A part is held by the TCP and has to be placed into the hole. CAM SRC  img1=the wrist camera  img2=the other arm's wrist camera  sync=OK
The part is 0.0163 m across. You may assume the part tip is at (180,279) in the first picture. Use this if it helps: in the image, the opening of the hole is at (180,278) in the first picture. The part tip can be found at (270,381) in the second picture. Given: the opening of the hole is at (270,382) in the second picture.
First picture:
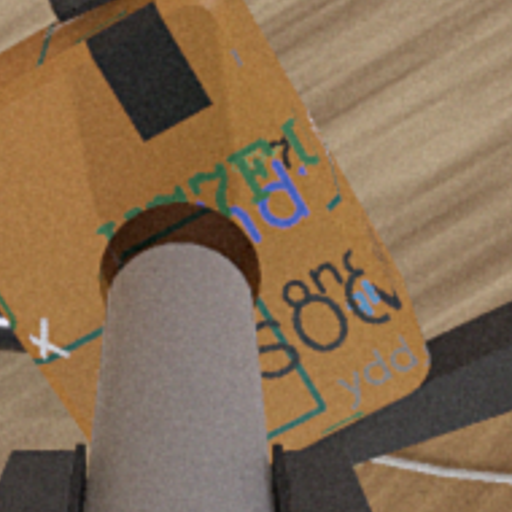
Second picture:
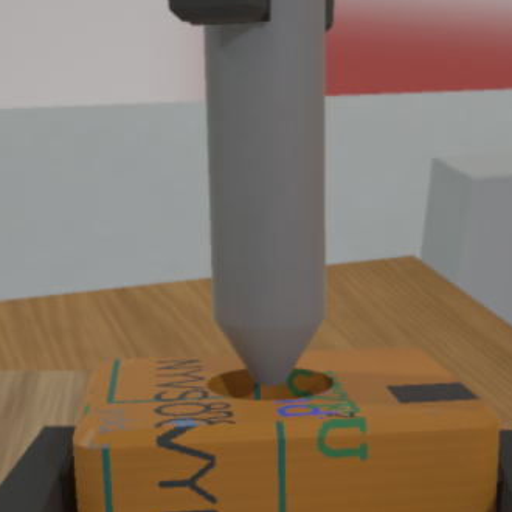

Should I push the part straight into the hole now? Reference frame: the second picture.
Yes. It's lined up and straight, so guide it straight in.
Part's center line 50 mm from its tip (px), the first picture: (179,494)
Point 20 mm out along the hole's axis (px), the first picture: (179,350)
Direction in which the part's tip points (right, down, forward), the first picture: [-0.02, -0.37, 0.93]
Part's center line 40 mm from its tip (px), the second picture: (265,99)
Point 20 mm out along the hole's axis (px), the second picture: (268,247)
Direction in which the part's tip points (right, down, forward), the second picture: [0.01, 0.97, 0.25]
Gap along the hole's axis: 0 mm
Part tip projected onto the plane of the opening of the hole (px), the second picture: (270,382)
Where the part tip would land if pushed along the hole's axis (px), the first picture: (180,278)
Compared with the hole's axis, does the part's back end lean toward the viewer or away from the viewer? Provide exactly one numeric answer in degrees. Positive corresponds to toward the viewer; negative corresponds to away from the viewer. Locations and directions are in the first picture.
0
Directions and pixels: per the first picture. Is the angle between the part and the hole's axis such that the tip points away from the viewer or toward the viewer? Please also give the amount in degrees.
0°
